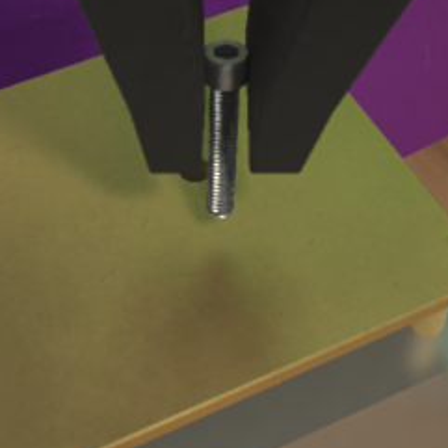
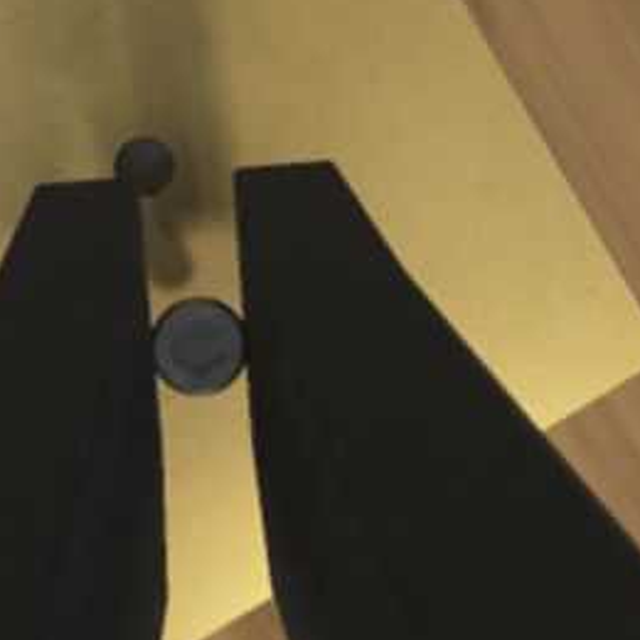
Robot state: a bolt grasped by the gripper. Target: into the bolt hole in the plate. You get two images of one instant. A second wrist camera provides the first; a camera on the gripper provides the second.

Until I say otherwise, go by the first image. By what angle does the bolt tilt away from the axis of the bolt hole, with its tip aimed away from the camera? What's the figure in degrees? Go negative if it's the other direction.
-8

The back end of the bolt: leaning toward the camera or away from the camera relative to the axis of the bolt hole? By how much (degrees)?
away, 8 degrees

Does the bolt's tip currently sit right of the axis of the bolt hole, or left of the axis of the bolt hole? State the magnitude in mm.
right, 4 mm

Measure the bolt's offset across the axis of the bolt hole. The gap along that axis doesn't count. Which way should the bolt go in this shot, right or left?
It should go left.

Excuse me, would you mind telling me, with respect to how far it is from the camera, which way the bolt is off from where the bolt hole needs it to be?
Too near the camera

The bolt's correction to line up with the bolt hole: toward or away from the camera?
Away
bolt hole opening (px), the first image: (194, 169)
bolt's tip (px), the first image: (220, 208)
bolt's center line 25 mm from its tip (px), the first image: (225, 66)
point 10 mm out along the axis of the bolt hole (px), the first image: (196, 125)
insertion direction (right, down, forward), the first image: [0.00, 0.63, 0.78]
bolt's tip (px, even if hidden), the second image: (198, 333)
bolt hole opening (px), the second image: (144, 167)
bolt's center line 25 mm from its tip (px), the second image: (199, 345)
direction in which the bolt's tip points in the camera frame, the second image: [-0.05, 0.07, 1.00]
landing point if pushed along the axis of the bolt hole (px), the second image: (197, 319)
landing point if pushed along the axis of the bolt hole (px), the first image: (218, 237)
